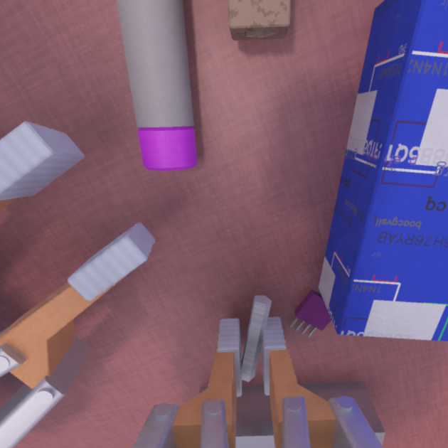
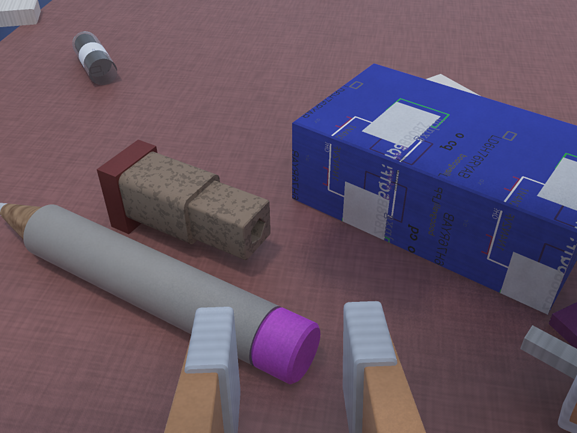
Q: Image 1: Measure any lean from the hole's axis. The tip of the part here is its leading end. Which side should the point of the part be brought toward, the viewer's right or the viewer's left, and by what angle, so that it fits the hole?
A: The viewer's left, 11°

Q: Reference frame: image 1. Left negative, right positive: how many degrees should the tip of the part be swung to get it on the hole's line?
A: -11°
